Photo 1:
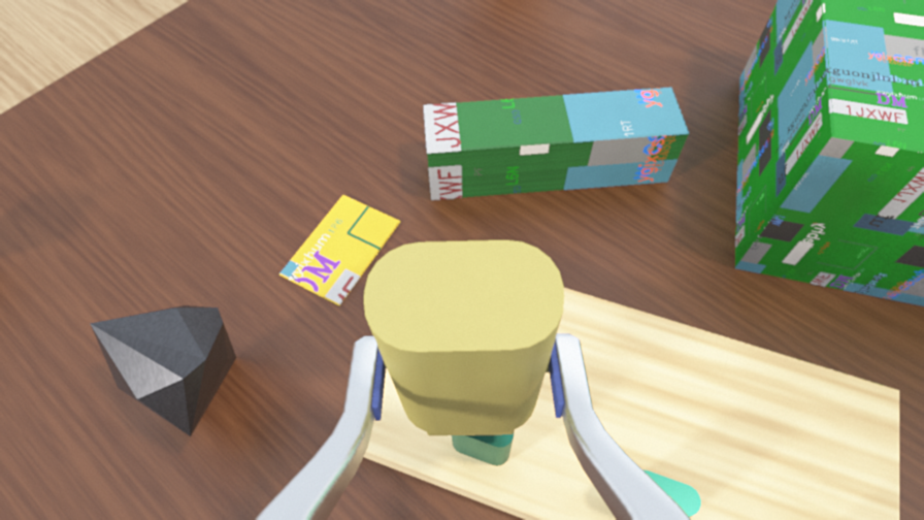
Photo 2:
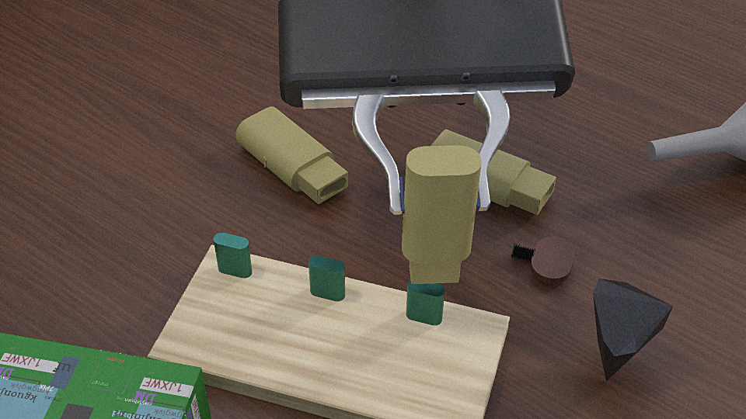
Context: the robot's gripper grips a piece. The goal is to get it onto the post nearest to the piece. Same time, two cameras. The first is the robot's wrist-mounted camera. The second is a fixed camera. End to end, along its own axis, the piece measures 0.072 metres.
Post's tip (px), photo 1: (481, 426)
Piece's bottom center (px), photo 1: (470, 412)
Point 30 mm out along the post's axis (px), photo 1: (483, 390)
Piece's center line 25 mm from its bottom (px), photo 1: (468, 383)
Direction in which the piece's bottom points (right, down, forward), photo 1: [0.03, 0.49, 0.87]
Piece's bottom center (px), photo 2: (433, 274)
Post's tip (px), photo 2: (426, 287)
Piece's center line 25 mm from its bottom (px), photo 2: (437, 237)
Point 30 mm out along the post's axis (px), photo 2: (428, 246)
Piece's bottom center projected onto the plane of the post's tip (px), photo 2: (432, 288)
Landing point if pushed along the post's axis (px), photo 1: (470, 423)
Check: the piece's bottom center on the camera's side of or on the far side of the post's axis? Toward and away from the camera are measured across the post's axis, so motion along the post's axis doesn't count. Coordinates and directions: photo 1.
Far side
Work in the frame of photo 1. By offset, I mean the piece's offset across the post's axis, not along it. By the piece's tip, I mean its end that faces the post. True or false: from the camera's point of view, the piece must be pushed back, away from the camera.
False
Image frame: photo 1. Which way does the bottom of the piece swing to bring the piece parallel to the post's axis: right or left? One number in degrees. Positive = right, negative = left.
-1
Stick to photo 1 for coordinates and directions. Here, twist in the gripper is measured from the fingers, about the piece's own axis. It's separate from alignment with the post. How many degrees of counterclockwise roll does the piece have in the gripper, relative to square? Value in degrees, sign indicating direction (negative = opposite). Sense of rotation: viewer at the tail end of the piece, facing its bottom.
0
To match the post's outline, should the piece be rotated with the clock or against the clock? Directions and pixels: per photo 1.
with
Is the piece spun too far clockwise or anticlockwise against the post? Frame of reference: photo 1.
anticlockwise
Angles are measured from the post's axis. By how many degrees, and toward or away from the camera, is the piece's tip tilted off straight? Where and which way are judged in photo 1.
2 degrees, away from the camera.
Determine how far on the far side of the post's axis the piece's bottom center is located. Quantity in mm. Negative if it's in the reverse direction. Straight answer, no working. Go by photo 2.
-0.3
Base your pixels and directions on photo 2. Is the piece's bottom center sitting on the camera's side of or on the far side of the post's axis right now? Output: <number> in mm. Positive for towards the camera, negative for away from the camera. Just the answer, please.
0.3
